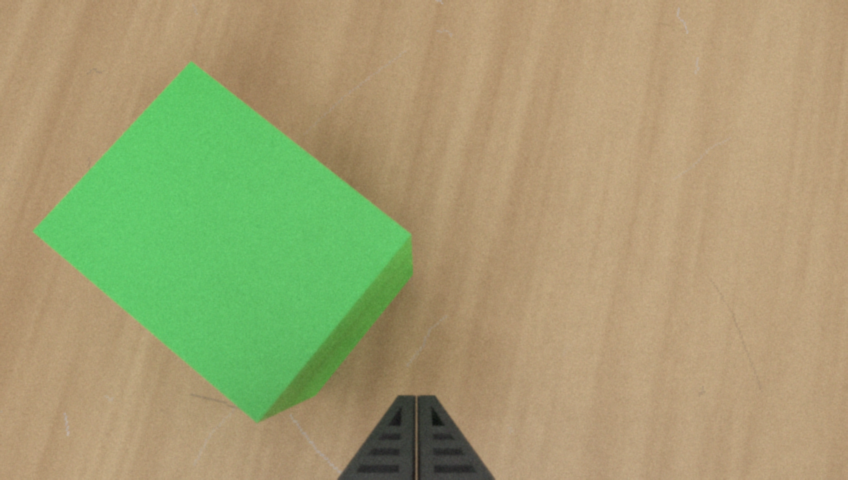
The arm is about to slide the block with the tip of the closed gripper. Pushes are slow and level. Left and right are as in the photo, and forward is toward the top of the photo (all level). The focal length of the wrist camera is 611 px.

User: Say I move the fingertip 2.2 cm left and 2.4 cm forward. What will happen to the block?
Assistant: It slides along with almost no turn.
